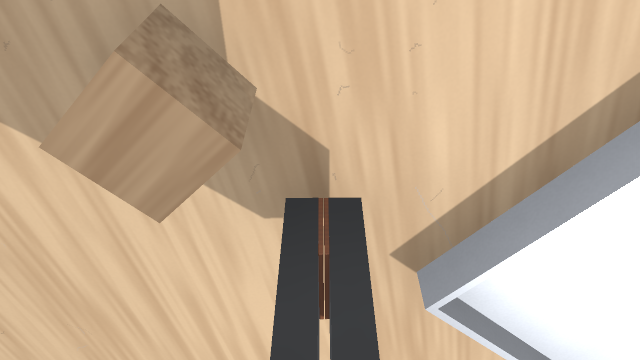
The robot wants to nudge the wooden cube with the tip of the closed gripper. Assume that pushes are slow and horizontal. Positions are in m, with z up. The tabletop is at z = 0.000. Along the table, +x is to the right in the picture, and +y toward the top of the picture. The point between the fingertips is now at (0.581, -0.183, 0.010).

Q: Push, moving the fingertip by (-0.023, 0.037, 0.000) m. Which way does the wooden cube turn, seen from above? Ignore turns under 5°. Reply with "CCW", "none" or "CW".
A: CCW

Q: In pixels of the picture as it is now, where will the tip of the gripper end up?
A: (205, 90)

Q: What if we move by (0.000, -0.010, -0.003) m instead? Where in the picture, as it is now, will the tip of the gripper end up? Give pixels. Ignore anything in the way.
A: (323, 250)

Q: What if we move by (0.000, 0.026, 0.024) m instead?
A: (325, 214)
